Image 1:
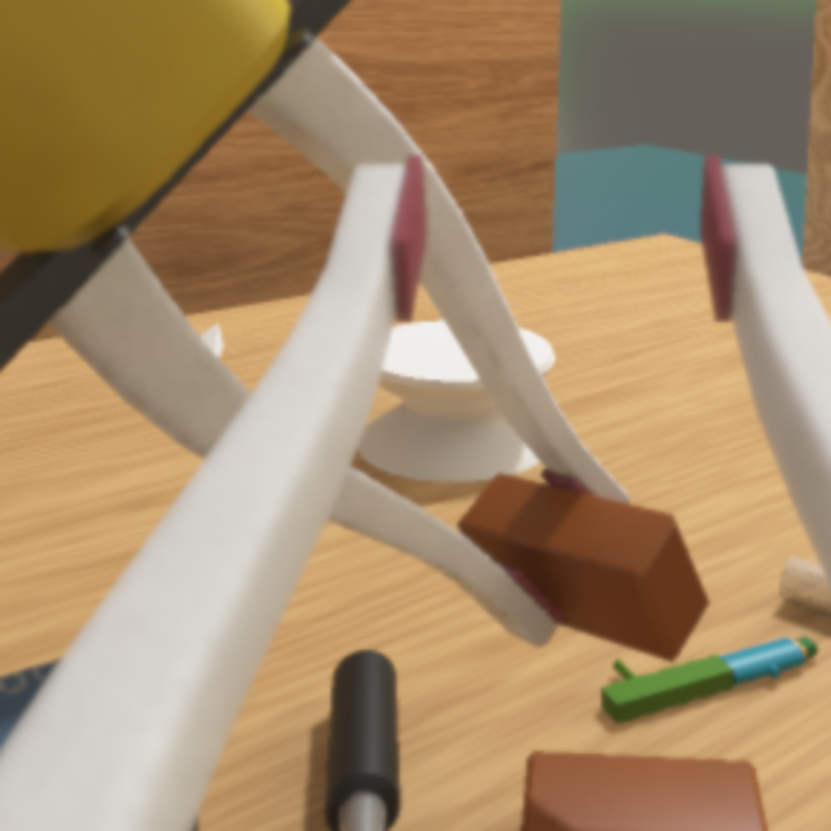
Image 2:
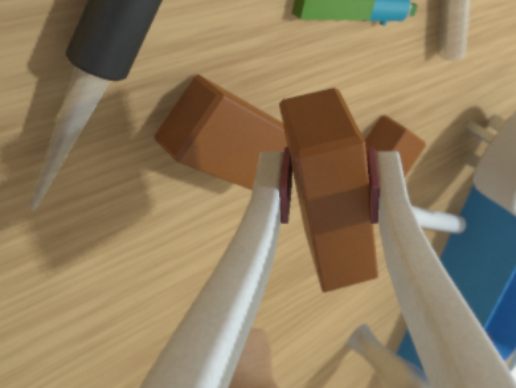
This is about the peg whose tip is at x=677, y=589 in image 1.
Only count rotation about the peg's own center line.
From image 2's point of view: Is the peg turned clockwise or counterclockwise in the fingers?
Counterclockwise

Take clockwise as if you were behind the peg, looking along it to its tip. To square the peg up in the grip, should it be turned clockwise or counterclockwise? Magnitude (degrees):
Clockwise, 14 degrees

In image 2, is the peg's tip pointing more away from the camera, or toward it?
Away

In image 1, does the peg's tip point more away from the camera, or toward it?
Toward
